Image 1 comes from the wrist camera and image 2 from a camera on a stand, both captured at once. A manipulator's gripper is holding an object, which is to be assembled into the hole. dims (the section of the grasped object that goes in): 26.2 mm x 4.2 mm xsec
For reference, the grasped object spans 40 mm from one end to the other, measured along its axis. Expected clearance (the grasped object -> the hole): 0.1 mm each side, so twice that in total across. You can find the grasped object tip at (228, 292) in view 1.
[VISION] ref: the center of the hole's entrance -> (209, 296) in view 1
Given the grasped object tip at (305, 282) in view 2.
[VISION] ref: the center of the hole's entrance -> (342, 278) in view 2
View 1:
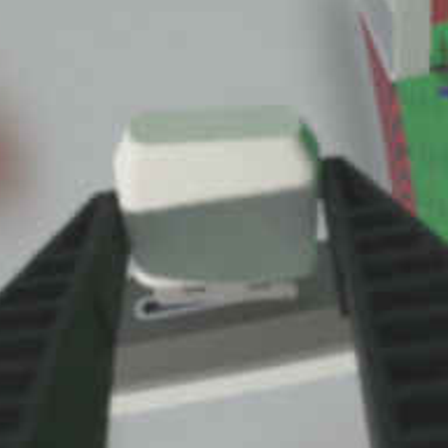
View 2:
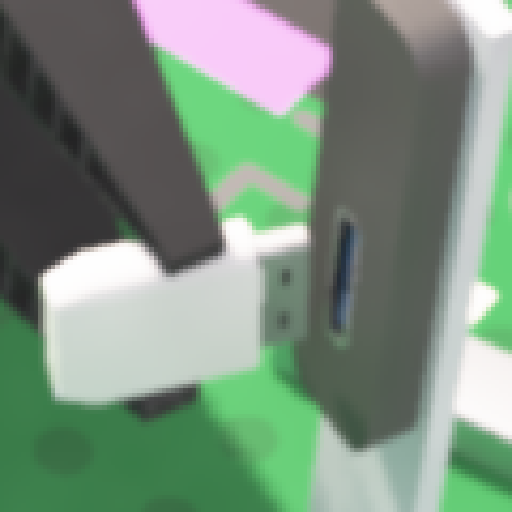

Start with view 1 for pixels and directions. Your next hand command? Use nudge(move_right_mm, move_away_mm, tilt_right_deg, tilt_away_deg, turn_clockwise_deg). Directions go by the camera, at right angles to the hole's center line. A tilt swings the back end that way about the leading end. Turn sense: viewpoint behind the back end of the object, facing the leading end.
nudge(-3.5, 4.7, -5, 16, -5)
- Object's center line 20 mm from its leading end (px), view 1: (222, 217)
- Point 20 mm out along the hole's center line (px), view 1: (188, 207)
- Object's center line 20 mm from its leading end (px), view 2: (179, 310)
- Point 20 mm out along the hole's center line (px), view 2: (229, 324)
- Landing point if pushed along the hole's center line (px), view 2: (324, 274)
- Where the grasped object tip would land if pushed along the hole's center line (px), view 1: (231, 306)
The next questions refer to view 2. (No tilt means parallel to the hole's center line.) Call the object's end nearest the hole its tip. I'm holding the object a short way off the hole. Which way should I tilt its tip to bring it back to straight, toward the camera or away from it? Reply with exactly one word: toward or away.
away
